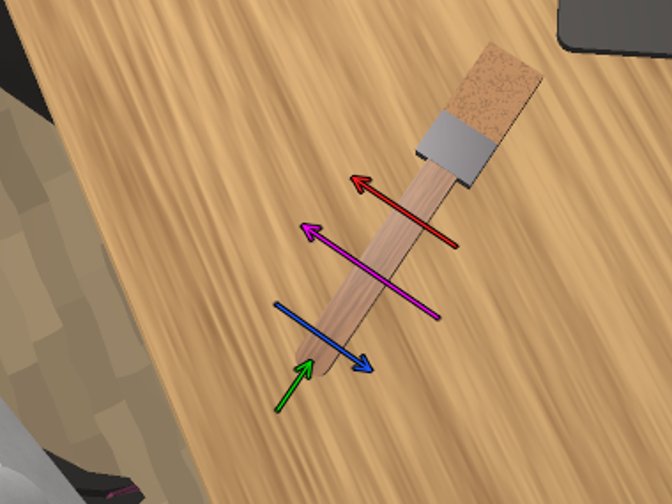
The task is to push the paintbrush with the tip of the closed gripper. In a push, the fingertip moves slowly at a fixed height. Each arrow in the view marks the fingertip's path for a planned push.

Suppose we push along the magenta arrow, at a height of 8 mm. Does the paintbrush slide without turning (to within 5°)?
No.
